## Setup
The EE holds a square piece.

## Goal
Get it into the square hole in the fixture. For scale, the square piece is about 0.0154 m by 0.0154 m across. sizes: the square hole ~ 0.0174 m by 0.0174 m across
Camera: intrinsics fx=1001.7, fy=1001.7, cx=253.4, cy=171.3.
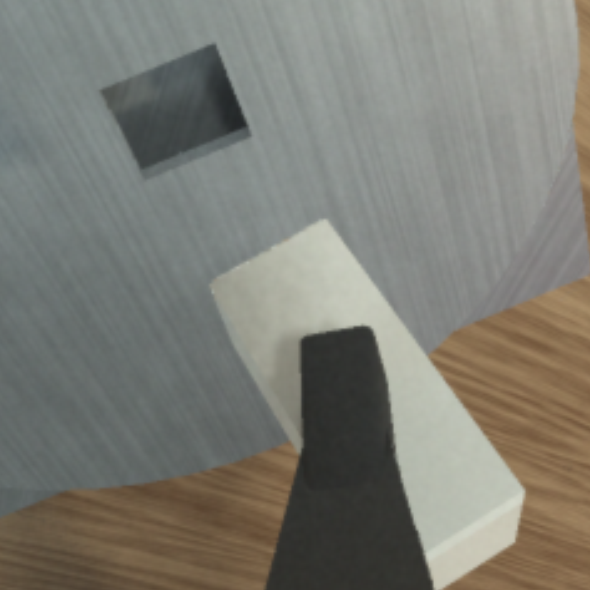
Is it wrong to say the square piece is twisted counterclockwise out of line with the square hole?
Yes

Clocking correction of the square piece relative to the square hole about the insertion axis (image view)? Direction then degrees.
CCW 3 deg

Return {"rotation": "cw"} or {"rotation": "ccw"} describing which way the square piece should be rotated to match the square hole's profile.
{"rotation": "ccw"}

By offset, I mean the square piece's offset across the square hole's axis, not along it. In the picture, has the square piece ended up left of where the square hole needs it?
No

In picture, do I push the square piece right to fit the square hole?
No

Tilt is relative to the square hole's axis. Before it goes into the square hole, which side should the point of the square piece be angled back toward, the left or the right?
It should be angled back toward the right.

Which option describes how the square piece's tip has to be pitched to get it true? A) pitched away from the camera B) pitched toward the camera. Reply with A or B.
A

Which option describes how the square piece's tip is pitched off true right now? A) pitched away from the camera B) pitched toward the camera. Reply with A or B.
B

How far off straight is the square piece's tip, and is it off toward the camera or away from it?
15°, toward the camera

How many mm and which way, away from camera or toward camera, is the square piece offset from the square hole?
4.6 mm away from the camera.
